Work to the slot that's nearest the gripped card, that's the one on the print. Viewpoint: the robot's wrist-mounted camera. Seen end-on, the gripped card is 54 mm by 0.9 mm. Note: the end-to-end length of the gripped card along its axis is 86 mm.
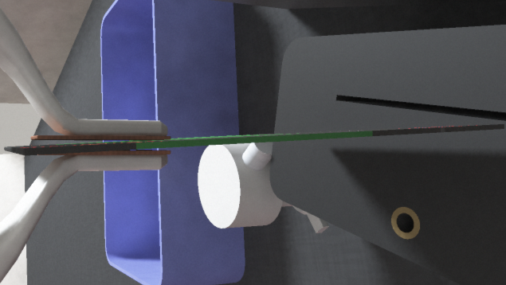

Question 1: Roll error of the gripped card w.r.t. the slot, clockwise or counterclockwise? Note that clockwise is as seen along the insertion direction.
counterclockwise

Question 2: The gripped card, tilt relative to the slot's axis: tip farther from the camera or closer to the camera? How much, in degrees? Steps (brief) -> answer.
If it were straight, the gripped card would be seen about 42° from end-on
It's seen about 43° from end-on
Its tail end leans 43 - 42 = 1° farther from the camera, so its tip points closer to the camera
Answer: 1 degree closer

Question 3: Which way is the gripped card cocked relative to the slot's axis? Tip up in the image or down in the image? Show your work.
Tip at [381, 130]
50 mm back along its center line: [192, 140]
If it were straight, that would be at [193, 128]
The difference has a component of 12.4 px down in the image
At about 4.89 px/mm, that's 12.4 / 4.89 = 2.5 mm
Its tail end leans asin(2.5 / 50) = 3° that way, so its tip points up in the image
Answer: up

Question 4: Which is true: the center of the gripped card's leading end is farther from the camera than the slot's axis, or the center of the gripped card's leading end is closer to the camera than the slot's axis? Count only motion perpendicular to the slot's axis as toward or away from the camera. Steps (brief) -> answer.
Tip at [381, 130], slot at [425, 107]
Gap along the axis ≈ 5.2 mm
Pushed straight in, it lands at [397, 131]
Its miss has a component of 25.9 px farther from the camera
Scale that way ≈ 3.85 px/mm
Offset = 25.9 / 3.85 = 6.7 mm
Answer: farther
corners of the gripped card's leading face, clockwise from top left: [307, 131], [496, 124], [496, 129], [308, 135]
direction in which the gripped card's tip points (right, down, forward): [0.95, -0.05, 0.32]
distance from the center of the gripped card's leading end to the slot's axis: 8.8 mm
